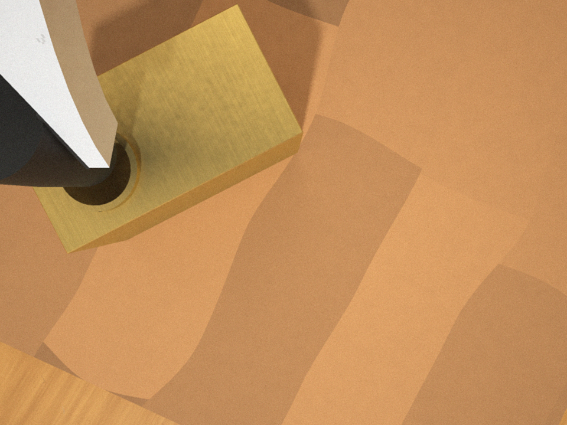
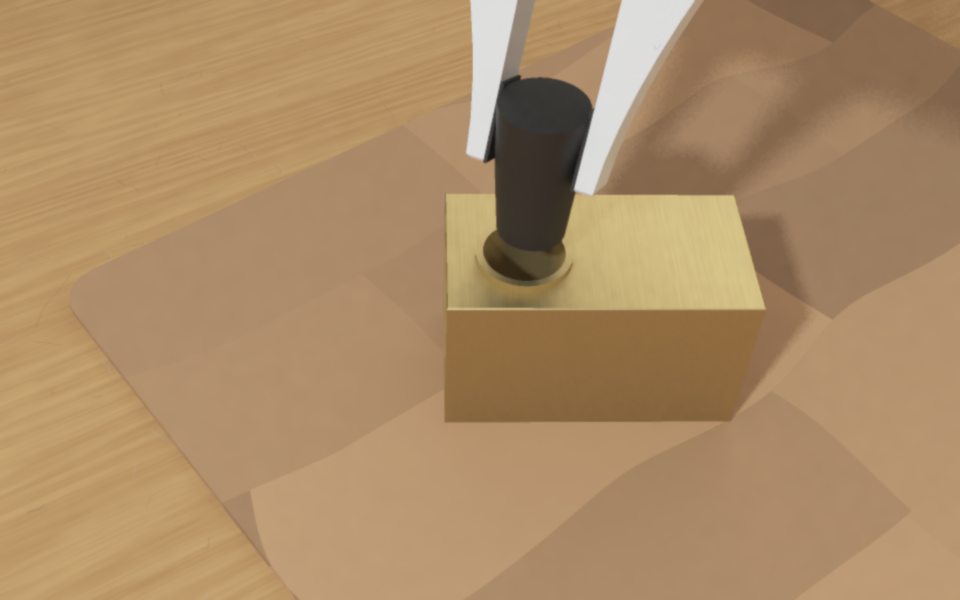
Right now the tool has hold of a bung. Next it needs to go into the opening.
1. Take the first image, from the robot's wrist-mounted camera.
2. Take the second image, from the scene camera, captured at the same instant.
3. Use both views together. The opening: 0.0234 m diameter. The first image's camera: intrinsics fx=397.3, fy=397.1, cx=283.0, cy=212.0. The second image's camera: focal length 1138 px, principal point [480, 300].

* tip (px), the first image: [84, 154]
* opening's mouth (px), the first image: [94, 169]
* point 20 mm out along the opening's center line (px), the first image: [59, 162]
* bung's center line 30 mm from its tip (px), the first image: [20, 134]
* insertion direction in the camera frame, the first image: [0.00, -0.02, 1.00]
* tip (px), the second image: [530, 227]
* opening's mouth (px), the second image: [524, 251]
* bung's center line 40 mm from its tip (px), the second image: [544, 109]
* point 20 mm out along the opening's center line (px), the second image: [529, 197]
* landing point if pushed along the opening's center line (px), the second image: [529, 242]
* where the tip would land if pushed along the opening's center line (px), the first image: [93, 157]
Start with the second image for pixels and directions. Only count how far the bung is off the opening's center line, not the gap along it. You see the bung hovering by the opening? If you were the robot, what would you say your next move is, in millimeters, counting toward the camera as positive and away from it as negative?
+3.6 mm
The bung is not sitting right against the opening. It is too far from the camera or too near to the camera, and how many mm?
Too far from the camera, by 3.6 mm.
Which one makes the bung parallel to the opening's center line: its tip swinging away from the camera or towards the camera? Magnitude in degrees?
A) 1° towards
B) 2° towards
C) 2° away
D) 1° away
C
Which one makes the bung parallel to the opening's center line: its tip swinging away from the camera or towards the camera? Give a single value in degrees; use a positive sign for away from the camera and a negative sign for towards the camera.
2
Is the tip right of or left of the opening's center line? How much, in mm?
right, 1.2 mm
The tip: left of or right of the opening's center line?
right
